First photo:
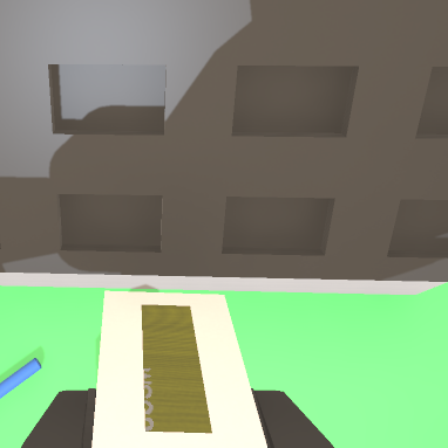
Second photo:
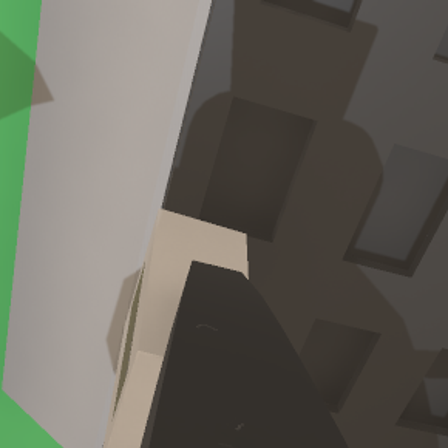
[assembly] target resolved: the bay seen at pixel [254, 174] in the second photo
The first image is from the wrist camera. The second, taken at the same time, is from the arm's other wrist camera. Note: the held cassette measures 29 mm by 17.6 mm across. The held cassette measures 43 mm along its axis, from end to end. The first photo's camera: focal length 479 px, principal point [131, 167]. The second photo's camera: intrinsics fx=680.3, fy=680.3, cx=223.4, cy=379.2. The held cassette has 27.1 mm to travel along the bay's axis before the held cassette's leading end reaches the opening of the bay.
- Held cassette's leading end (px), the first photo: [162, 320]
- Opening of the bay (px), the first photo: [109, 223]
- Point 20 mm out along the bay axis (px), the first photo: [103, 262]
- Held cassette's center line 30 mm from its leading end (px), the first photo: [171, 427]
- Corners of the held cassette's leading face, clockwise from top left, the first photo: [104, 289], [223, 293], [216, 349], [103, 346]
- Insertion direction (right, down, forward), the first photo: [0.04, -0.38, 0.92]
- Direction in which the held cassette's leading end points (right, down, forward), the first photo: [0.00, -0.39, 0.92]
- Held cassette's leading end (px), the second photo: [182, 280]
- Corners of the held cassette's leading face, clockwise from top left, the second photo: [158, 207], [246, 233], [202, 343], [125, 323]
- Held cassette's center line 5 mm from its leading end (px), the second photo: [181, 294]
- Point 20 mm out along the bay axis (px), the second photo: [259, 215]
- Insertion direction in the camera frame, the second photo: [-0.01, -0.64, 0.77]
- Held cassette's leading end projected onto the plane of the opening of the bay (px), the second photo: [186, 219]
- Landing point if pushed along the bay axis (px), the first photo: [160, 260]
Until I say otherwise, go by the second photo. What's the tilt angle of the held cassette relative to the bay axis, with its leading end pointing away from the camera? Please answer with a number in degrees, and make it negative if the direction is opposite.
-2
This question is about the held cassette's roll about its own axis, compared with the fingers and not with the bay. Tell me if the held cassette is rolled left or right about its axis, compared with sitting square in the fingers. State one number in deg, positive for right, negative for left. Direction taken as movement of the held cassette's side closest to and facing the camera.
+2
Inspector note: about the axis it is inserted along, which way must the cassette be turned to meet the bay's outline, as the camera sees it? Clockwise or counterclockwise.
counterclockwise
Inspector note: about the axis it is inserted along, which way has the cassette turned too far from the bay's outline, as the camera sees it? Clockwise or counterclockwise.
clockwise
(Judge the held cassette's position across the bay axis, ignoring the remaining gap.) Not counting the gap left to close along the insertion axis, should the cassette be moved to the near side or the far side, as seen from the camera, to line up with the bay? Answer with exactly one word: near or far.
near
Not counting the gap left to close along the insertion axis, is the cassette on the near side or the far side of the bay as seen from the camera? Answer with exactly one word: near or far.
far
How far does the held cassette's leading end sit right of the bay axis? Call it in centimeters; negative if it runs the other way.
-1.60
